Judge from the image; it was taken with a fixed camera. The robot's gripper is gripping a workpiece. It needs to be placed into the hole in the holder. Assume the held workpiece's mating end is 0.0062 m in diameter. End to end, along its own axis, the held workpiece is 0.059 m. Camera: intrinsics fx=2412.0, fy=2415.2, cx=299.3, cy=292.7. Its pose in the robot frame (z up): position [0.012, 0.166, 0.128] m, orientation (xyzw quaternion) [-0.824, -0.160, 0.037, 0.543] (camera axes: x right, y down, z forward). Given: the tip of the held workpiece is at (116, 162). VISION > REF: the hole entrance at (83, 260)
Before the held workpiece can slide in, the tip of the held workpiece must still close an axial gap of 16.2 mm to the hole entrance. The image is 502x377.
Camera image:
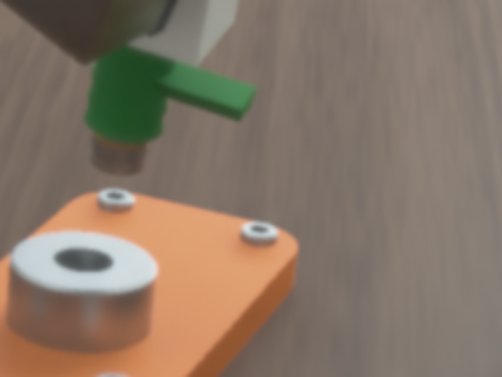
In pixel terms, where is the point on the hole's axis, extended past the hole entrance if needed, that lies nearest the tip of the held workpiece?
(94, 130)
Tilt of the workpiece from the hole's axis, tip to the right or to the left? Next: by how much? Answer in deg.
Left, 4°
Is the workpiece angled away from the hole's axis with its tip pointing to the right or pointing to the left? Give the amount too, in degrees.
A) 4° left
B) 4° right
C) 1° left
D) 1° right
A
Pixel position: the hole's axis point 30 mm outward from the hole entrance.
(104, 14)
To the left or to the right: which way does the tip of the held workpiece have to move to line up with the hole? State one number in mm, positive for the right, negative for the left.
-2.7
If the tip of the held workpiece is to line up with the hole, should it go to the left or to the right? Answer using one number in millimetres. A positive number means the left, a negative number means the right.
2.7
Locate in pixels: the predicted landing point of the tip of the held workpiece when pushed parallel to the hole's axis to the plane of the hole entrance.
(104, 294)
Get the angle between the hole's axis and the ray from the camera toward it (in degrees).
66°
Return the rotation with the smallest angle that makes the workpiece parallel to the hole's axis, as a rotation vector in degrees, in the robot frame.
[-7, -7, 0]
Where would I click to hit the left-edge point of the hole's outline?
(53, 257)
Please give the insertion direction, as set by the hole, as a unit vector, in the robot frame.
[0.00, 0.00, -1.00]
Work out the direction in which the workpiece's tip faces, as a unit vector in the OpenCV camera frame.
[-0.19, 0.82, 0.53]
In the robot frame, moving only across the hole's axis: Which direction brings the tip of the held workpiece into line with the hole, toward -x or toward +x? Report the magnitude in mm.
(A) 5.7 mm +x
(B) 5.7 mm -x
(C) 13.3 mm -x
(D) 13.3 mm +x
B
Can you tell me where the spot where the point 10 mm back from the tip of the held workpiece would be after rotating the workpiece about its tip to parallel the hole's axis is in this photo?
(124, 76)
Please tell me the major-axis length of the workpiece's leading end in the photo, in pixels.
56 px
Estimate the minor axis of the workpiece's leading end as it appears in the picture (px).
28 px
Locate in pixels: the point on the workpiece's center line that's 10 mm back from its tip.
(130, 83)
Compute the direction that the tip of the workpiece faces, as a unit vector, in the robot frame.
[-0.12, 0.11, -0.99]
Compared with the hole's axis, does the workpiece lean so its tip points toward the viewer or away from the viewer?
Away
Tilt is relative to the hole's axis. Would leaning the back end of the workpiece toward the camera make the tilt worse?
Yes
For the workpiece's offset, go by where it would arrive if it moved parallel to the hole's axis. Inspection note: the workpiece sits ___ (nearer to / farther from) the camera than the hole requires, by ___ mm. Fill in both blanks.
Nearer to, 9.1 mm
